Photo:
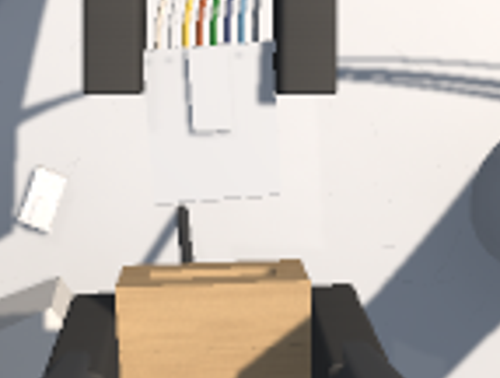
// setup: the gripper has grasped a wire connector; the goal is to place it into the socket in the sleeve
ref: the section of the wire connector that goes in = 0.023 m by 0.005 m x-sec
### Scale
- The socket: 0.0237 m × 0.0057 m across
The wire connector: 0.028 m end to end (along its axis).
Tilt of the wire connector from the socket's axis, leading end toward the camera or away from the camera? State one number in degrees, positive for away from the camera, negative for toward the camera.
+2

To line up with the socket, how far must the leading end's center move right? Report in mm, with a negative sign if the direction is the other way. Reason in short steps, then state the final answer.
Leading end at (218, 198), socket at (212, 272)
Gap along the axis ≈ 14.4 mm
Pushed straight in, it lands at (220, 274)
Its miss has a component of 8.6 px right
Scale that way ≈ 5.36 px/mm
Offset = 8.6 / 5.36 = 1.6 mm
=> -1.6

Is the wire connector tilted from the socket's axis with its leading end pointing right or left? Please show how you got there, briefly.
Leading end at (218, 198)
20 mm back along its center line: (209, 88)
If it were straight, that would be at (214, 88)
The difference has a component of 4.8 px left
At about 5.55 px/mm, that's 4.8 / 5.55 = 0.9 mm
Its back end leans asin(0.9 / 20) = 3° that way, so its leading end points right
=> right

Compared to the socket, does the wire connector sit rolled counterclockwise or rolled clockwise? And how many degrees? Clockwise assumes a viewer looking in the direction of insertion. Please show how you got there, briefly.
Across its leading end, its midline runs from (155, 202) to (280, 193)
Matched to the socket, that would run from (155, 202) to (280, 193)
So it's rolled about 0°
=> 0°

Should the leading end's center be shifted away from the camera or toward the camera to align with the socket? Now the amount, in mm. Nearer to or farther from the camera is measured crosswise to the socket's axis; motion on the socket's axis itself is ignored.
Hard to tell from this view: probably between 1.0 mm toward and 11.0 mm away. A closer look or another angle would help.

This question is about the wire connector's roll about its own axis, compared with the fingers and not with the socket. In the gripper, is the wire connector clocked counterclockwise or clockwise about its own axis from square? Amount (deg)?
0°

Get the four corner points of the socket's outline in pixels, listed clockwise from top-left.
(149, 271), (274, 266), (276, 274), (148, 278)

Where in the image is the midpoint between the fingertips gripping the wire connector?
(209, 93)

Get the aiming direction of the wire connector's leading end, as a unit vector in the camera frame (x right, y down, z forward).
[0.07, 0.98, 0.17]

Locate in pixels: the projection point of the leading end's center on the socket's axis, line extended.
(209, 197)
